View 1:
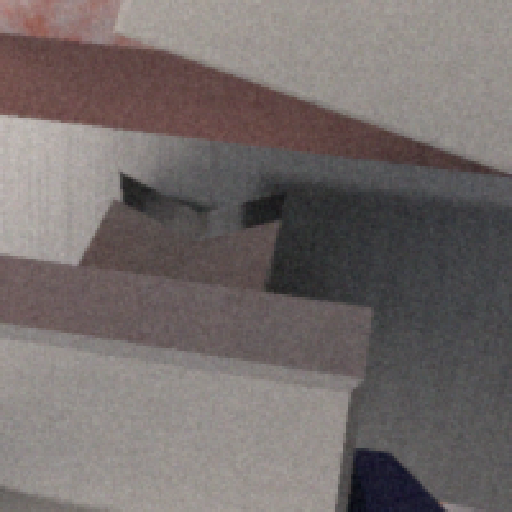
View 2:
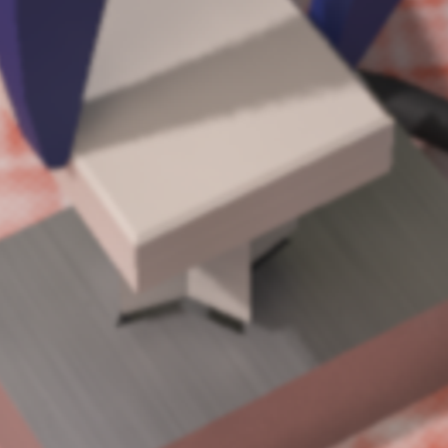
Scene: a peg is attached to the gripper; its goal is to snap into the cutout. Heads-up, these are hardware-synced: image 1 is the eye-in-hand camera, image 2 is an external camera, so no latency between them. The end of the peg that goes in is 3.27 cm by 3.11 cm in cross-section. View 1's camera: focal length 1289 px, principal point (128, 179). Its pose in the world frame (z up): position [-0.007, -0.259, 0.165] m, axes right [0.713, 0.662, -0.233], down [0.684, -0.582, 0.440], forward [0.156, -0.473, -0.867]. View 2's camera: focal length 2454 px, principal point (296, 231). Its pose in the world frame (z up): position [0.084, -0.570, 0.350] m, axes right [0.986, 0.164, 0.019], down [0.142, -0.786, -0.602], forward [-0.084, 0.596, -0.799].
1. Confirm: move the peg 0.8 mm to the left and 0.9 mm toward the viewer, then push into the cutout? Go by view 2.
Not yet. That move goes the wrong way. Shift the peg 0.8 mm to the left and 0.9 mm away from the viewer. Then push it straight in.
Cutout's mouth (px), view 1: (196, 280)
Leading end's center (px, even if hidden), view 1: (192, 302)
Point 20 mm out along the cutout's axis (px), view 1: (163, 370)
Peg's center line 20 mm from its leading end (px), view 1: (158, 396)
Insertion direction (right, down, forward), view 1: [0.23, -0.44, 0.87]
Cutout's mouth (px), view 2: (188, 260)
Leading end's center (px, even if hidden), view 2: (193, 251)
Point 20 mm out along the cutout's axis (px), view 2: (186, 183)
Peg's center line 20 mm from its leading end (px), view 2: (191, 174)
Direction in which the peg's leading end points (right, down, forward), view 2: [-0.02, 0.60, 0.80]
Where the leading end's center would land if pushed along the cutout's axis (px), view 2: (193, 264)
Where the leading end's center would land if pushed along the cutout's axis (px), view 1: (197, 288)
